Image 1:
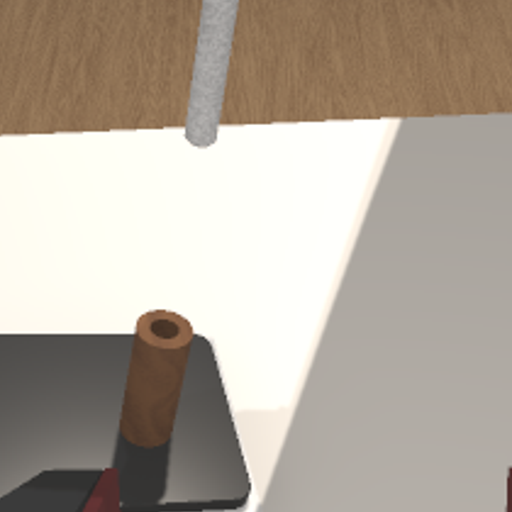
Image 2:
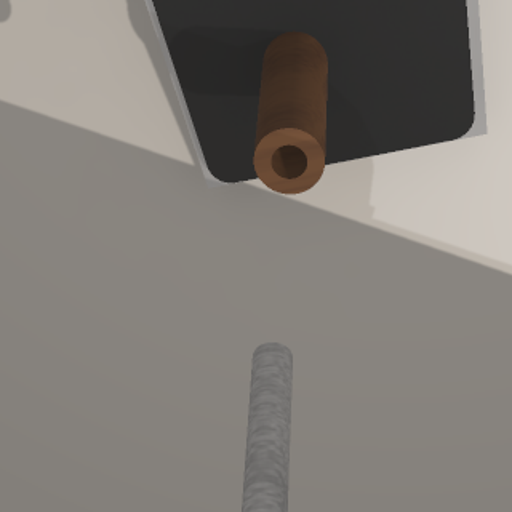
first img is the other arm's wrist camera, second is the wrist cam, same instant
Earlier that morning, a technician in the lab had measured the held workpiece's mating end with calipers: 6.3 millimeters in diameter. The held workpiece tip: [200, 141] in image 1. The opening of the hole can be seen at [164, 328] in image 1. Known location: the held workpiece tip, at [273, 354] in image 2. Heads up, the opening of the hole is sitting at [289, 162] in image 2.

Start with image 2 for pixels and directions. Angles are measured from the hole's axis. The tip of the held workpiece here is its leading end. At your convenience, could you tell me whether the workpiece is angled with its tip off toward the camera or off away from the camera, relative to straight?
Away
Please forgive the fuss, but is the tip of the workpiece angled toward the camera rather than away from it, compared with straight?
No
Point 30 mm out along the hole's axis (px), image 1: [185, 222]
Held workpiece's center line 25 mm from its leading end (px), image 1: [217, 22]
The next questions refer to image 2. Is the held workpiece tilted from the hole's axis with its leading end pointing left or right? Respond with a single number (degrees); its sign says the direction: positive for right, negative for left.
0
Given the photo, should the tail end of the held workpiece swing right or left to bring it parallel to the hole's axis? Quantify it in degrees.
0°
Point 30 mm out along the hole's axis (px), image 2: [282, 269]
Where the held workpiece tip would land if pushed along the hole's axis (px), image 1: [163, 330]
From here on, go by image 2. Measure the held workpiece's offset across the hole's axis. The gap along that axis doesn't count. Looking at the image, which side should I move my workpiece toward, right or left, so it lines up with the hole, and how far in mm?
Right, 1 mm
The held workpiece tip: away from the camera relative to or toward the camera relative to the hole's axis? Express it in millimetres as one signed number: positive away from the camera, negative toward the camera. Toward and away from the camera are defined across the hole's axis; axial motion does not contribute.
0
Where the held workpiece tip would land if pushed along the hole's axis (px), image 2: [285, 161]
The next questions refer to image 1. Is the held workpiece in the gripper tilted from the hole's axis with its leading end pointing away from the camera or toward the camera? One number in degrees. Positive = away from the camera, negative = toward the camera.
0
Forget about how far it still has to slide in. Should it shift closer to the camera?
No
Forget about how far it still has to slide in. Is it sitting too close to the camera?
Yes
